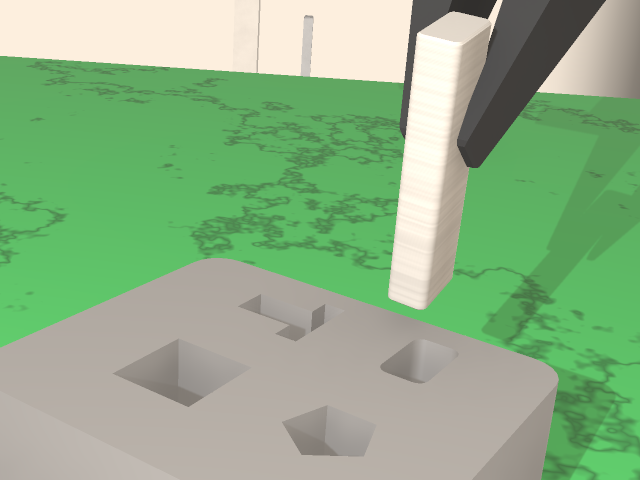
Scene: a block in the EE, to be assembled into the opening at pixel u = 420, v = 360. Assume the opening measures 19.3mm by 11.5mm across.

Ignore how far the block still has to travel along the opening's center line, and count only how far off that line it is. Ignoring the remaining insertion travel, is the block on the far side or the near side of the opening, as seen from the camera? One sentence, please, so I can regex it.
It is on the far side.
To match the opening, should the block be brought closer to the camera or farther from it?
Closer
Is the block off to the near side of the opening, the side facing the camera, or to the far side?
far
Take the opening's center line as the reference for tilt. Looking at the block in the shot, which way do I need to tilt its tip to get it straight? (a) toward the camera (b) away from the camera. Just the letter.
a
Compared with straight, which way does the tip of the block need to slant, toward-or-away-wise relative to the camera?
Toward the camera
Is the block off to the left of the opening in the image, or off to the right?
It's off to the left.
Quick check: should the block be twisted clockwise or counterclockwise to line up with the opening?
clockwise
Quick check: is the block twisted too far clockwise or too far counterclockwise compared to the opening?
counterclockwise
